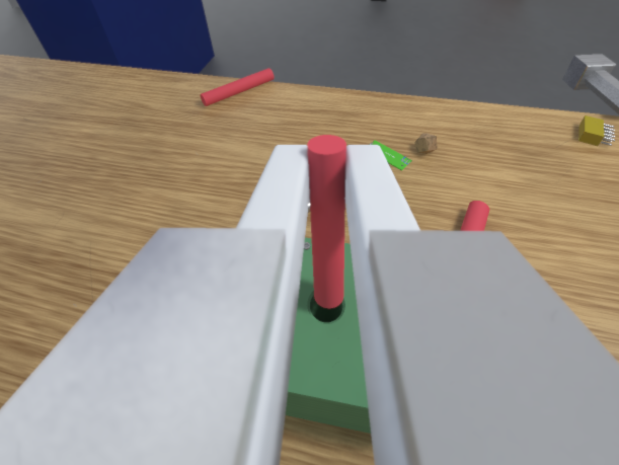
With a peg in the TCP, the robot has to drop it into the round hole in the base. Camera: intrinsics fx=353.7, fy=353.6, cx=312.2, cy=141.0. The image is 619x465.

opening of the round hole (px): (326, 304)
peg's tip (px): (328, 294)
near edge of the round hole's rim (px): (326, 321)
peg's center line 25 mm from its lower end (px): (328, 257)
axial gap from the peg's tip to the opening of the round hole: 5.4 mm
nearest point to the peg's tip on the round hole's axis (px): (326, 299)
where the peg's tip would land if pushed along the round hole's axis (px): (328, 300)
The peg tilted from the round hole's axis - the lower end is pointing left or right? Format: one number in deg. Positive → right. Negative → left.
1
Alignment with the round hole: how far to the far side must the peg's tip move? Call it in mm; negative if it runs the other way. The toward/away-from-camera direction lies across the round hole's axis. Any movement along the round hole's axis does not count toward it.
-2.0
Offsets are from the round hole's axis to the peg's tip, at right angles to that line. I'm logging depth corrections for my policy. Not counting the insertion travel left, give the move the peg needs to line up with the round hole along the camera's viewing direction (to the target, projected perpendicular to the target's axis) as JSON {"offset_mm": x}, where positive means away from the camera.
{"offset_mm": -2.0}
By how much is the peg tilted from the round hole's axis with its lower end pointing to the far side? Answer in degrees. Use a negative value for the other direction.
-12
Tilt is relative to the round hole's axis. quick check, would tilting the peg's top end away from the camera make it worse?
yes
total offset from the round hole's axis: 2.4 mm
